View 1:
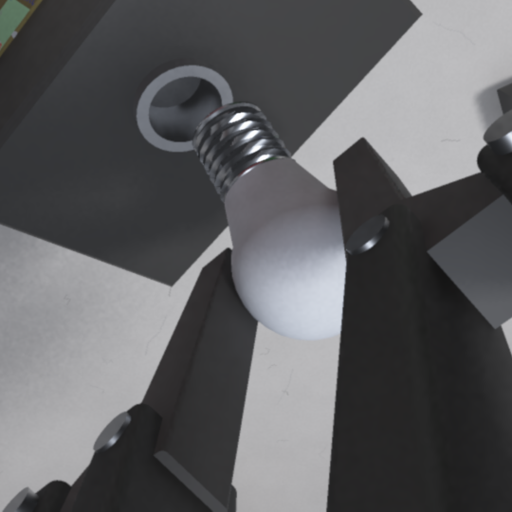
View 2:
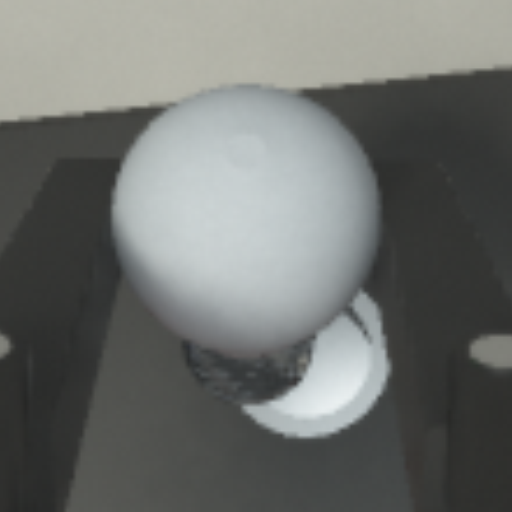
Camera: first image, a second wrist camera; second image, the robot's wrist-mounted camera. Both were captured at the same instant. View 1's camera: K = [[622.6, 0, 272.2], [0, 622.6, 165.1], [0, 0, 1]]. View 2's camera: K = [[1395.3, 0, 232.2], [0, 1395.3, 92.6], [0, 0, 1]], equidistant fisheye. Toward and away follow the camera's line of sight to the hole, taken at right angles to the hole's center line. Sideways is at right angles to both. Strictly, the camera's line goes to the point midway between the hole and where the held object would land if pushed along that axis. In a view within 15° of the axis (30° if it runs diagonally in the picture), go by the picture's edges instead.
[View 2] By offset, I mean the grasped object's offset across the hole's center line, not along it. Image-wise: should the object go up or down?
Up
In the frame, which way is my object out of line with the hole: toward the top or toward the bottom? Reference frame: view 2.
bottom
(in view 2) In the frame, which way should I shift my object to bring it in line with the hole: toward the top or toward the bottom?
top
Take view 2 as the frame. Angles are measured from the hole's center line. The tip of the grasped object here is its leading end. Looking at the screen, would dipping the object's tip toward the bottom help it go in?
No
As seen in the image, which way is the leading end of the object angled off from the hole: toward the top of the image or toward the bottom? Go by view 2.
bottom
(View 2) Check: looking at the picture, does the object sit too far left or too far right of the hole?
Too far left
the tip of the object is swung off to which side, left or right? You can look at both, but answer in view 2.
left
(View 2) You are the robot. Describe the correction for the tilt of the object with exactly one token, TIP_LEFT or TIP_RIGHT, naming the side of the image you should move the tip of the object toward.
TIP_RIGHT
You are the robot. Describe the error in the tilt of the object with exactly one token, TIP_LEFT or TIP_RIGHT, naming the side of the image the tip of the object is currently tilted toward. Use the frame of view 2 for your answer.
TIP_LEFT
